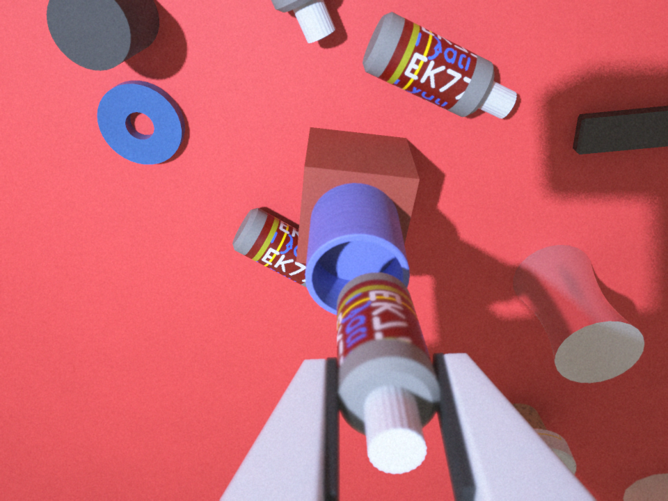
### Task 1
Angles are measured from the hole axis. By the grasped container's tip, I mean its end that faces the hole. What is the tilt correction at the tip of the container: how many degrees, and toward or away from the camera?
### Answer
11° toward the camera
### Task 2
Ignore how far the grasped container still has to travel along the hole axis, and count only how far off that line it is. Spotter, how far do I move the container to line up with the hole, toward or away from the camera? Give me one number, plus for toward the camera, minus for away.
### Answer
+1 mm
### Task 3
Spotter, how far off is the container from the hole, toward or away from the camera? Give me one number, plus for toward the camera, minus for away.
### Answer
-1 mm
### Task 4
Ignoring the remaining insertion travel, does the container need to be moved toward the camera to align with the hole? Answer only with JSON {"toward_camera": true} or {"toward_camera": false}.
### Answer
{"toward_camera": true}
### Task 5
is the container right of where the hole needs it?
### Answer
yes
